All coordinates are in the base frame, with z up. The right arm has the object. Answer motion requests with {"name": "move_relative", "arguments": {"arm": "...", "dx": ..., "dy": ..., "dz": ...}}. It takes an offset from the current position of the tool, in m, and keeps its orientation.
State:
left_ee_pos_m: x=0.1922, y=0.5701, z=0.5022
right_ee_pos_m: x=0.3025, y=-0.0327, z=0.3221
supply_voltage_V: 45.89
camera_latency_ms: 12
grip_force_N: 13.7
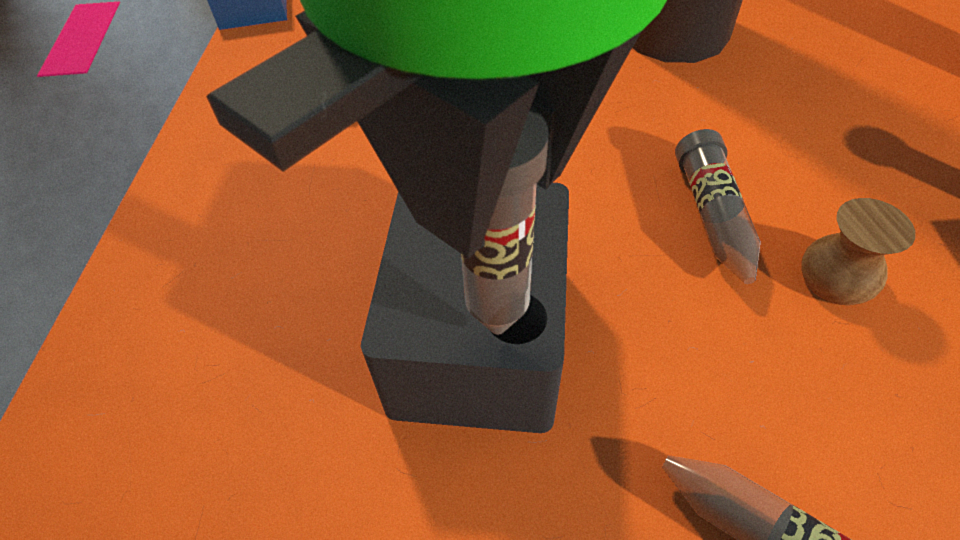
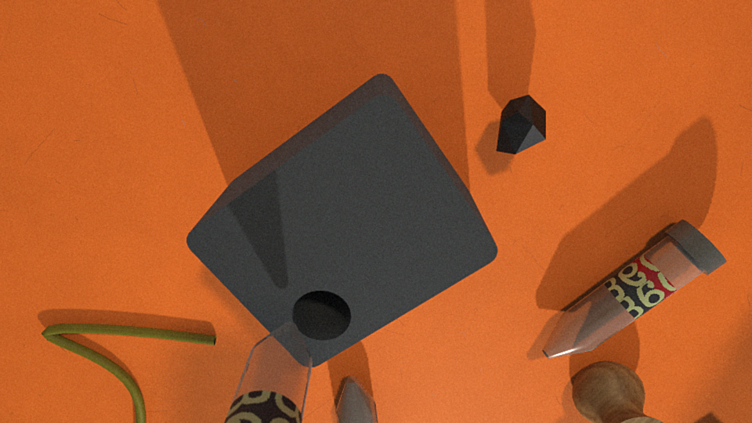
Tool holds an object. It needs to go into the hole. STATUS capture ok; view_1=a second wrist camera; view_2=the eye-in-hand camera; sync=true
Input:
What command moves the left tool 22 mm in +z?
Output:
{"name": "move_relative", "arguments": {"arm": "left", "dx": 0.0000, "dy": 0.0000, "dz": 0.0220}}
